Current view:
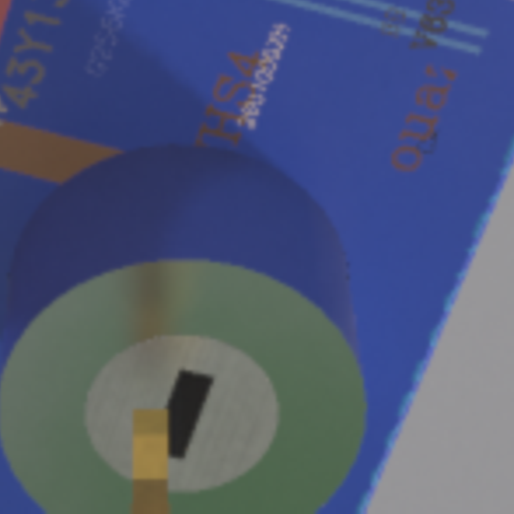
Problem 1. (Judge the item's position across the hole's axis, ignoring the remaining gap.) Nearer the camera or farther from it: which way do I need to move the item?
Farther from it.

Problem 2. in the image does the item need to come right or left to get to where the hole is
right

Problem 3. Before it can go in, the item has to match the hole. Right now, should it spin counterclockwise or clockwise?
clockwise

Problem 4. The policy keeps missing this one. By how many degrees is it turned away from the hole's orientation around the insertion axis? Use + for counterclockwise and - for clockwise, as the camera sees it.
17°

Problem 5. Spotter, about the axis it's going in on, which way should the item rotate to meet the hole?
Clockwise
